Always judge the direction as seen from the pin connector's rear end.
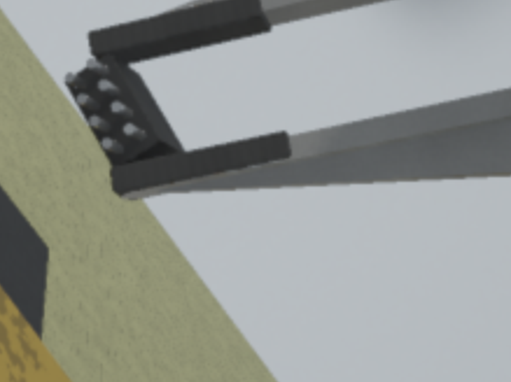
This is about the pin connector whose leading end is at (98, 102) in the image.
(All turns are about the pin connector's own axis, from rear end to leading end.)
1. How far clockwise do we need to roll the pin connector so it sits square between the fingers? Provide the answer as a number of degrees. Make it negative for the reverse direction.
-20
